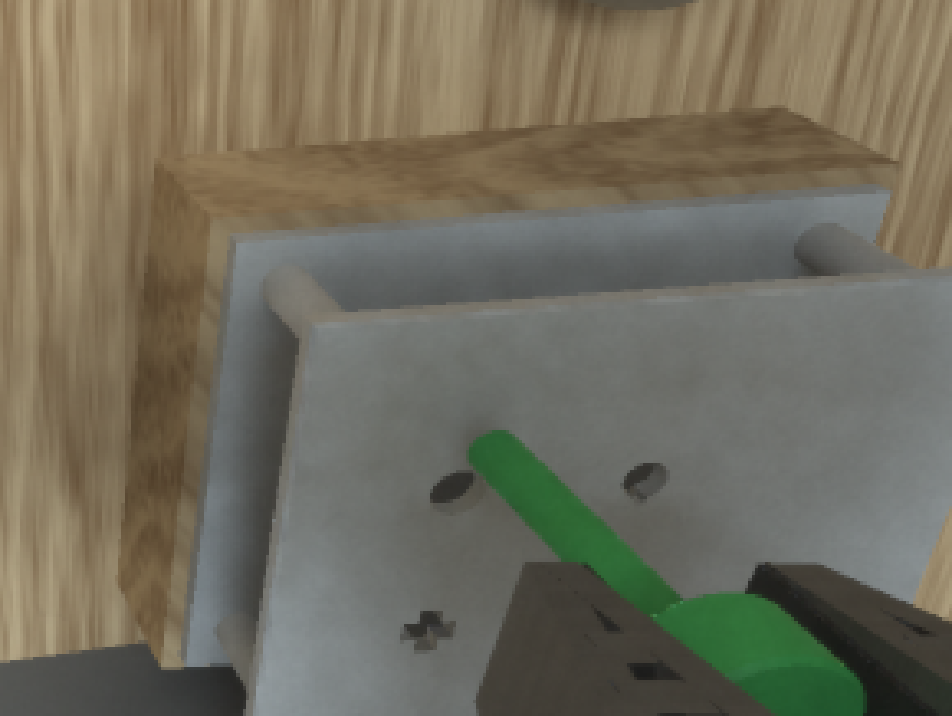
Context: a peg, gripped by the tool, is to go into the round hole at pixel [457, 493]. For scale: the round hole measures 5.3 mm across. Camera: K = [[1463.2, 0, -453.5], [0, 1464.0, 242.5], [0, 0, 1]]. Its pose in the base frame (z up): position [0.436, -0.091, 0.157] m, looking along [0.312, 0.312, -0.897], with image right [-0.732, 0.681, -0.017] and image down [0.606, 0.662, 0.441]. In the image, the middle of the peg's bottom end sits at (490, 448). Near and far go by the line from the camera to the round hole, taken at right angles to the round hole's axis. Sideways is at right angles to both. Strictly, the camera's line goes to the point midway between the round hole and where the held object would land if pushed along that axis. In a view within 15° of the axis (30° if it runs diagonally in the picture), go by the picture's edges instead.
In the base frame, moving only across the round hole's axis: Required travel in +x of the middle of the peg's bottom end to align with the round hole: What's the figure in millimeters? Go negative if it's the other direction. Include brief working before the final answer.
Move right ≈ -5.0 mm, along [-1.00, -0.07, 0.00]
Move away from the camera ≈ 4.6 mm, along [-0.07, 1.00, 0.00]
x: -5.0 × -1.0 + 4.6 × -0.07 = 4.7 mm
Answer: 4.7
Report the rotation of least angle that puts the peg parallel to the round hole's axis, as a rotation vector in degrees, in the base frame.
[0, 0, 0]
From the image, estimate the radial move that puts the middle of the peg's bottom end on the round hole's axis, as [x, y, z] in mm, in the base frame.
[4.7, 4.9, 0.0]
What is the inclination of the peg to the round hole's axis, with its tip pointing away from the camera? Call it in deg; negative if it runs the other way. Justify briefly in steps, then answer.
If it were straight, the peg would be seen about 45° from end-on
It's seen about 45° from end-on
Its rear end leans 45 - 45 = 0°
Answer: 0
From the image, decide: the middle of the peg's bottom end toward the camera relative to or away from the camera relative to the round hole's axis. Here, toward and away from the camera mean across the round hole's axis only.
toward
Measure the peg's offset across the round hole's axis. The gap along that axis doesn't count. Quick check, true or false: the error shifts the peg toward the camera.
True
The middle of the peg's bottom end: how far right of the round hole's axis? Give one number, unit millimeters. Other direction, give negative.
5.0
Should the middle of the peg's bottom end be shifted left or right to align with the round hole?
left
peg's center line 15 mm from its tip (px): (588, 546)
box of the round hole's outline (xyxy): [430, 471, 485, 514]
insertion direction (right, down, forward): [0.02, -0.44, 0.90]
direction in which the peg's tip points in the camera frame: [0.02, -0.44, 0.90]
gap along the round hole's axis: 2.2 mm
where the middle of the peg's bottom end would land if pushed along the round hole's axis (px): (477, 435)
